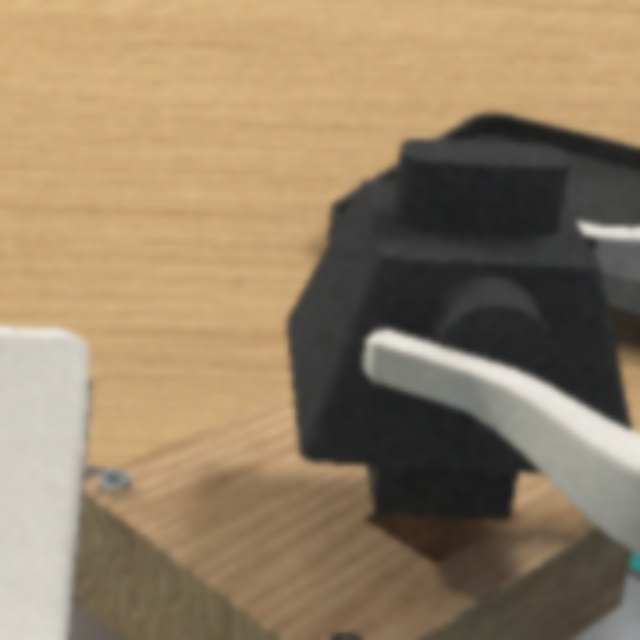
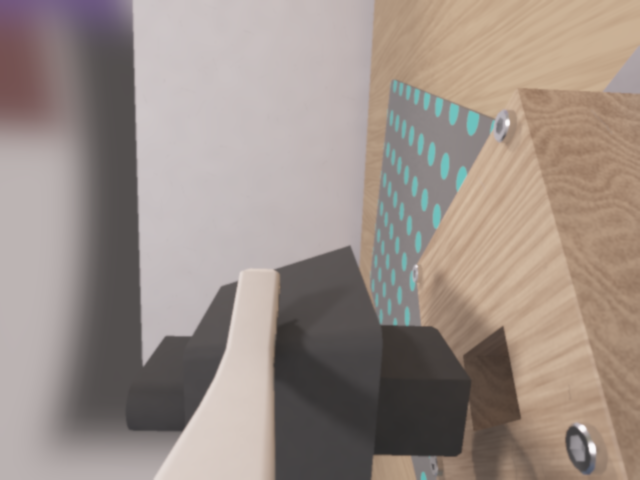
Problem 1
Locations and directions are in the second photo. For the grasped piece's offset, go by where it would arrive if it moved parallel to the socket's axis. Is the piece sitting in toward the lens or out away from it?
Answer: out
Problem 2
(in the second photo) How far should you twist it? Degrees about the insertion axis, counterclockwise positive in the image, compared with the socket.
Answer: +42.1
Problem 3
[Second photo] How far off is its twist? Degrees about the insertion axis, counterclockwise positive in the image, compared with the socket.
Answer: -42.1
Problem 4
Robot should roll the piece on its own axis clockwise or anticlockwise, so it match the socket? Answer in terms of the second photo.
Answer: anticlockwise
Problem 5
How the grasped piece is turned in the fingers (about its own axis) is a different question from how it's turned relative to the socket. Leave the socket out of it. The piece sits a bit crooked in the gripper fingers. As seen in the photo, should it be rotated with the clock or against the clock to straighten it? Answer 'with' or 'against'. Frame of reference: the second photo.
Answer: with
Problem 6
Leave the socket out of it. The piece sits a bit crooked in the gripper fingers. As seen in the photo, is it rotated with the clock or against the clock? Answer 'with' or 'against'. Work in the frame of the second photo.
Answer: against
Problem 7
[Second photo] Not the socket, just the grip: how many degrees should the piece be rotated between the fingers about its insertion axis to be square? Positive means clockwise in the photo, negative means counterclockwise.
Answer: 30.0°
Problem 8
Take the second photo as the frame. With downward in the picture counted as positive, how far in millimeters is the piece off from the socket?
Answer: +0.9 mm
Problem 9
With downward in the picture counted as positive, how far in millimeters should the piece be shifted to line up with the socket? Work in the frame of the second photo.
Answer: -0.9 mm
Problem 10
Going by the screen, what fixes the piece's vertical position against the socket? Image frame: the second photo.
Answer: Bring it higher
